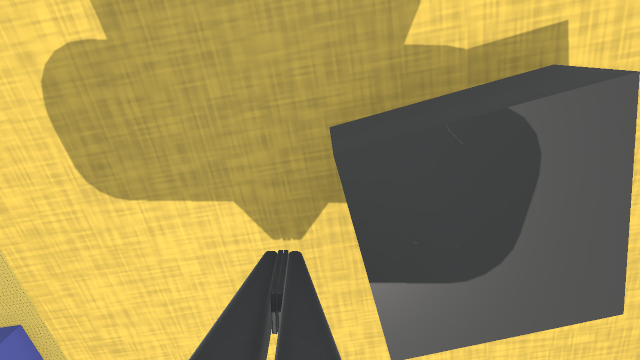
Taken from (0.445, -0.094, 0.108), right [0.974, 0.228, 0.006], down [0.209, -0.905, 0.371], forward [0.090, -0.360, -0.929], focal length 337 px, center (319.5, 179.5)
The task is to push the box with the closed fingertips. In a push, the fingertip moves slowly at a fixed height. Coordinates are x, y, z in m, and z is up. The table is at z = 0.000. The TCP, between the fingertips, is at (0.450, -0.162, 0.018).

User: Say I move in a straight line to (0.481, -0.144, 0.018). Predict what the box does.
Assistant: It slides along with almost no turn.
